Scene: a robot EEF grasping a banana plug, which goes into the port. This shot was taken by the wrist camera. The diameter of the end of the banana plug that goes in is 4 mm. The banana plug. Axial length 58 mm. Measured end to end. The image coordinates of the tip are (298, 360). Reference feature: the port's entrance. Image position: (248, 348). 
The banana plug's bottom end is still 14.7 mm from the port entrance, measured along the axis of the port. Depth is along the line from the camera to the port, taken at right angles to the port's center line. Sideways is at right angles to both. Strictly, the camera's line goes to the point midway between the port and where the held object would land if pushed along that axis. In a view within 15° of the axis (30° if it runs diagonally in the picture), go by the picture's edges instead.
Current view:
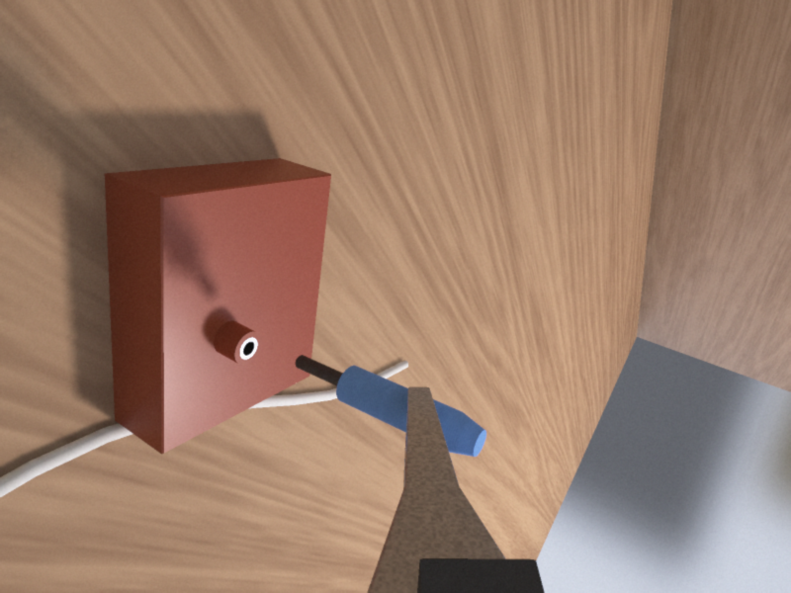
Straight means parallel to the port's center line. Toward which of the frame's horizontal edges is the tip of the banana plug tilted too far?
Toward the bottom edge
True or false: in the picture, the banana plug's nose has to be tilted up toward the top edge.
True
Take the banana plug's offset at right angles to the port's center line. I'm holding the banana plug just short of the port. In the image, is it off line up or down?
up
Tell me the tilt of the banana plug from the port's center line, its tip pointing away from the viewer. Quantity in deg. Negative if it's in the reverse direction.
1
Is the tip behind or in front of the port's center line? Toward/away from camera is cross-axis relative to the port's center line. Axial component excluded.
Behind
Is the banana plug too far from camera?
Yes
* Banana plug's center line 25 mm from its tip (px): (369, 392)
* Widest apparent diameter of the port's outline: 16 px
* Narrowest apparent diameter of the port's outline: 10 px
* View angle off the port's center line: 52°
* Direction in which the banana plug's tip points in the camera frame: [-0.83, -0.29, 0.48]
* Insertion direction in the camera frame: [-0.82, -0.33, 0.47]
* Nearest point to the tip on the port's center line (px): (285, 368)
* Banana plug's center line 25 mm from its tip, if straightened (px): (368, 396)
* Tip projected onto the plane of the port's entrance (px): (261, 341)
